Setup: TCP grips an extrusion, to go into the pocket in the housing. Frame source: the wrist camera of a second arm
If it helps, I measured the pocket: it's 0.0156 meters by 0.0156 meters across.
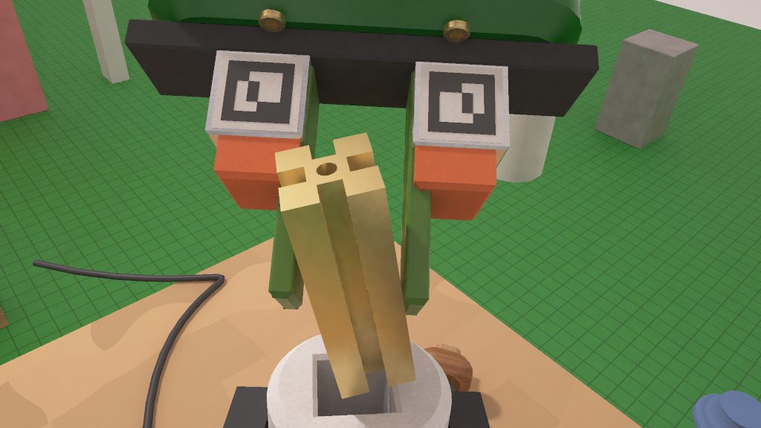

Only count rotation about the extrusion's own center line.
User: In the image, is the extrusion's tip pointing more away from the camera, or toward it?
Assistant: away
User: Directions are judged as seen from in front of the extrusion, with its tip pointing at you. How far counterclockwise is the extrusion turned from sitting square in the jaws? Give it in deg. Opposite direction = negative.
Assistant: -13
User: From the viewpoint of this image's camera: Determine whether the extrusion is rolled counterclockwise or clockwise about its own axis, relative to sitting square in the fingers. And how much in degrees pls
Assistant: 13° counterclockwise
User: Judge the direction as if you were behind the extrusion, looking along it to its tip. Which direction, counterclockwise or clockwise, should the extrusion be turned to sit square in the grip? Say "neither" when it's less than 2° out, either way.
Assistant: clockwise
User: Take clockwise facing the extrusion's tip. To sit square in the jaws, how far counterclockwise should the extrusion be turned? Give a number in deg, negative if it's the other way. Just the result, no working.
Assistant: +13
